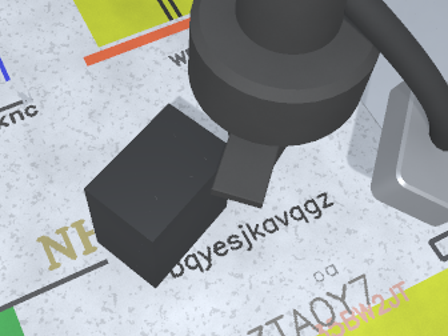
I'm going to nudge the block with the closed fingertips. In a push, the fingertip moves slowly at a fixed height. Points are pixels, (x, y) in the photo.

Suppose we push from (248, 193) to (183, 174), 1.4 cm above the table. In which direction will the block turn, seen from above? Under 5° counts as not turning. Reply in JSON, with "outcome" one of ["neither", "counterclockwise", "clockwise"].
{"outcome": "counterclockwise"}
